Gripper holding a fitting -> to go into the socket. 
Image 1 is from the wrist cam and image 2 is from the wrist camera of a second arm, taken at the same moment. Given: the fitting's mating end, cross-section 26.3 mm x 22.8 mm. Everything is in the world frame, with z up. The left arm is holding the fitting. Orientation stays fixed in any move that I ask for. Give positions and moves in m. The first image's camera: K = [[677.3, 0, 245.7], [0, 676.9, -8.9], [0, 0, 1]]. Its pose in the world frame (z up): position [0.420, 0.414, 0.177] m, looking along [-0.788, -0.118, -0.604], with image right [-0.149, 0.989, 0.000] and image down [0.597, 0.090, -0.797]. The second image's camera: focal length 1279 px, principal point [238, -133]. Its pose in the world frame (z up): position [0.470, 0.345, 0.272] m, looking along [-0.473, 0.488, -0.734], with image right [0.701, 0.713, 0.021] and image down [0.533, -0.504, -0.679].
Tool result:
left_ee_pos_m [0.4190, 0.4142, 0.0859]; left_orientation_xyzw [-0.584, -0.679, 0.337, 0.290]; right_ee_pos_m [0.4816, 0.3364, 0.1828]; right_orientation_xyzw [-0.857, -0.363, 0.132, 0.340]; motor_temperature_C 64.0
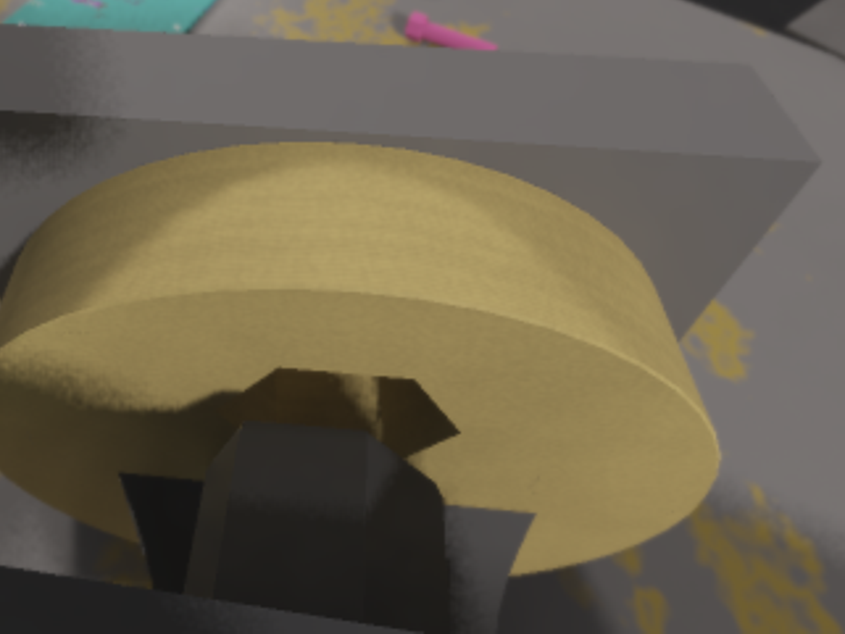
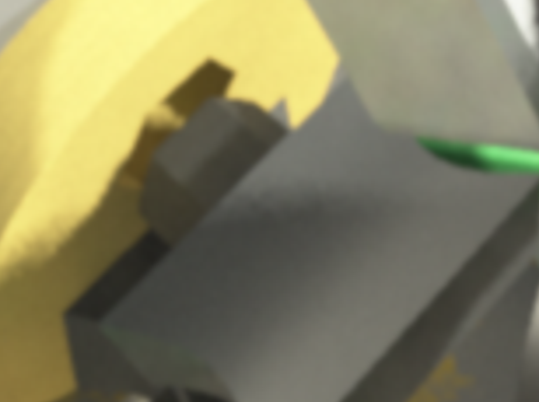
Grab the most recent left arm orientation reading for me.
[-0.584, -0.679, 0.337, 0.290]
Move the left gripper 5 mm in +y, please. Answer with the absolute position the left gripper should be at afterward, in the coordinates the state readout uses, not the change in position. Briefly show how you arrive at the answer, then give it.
Now at [0.4190, 0.4142, 0.0859]
Move by [0.0000, 0.0050, 0.0000]
x: 0.4190 + 0.0000 = 0.4190
y: 0.4142 + 0.0050 = 0.4192
z: 0.0859 + 0.0000 = 0.0859
=> [0.4190, 0.4192, 0.0859]
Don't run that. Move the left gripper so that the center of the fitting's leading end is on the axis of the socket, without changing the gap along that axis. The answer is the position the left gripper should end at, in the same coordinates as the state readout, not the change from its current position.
[0.4189, 0.4162, 0.0857]
